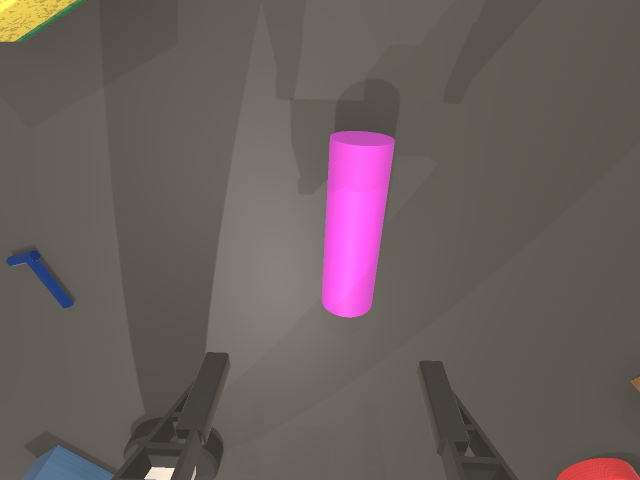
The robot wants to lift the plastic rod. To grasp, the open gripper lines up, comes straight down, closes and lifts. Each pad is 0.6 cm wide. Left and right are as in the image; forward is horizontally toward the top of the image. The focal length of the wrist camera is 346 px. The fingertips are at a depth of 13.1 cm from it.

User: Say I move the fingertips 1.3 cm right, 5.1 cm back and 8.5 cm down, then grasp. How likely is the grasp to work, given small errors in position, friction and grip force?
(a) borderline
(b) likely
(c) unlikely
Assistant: c
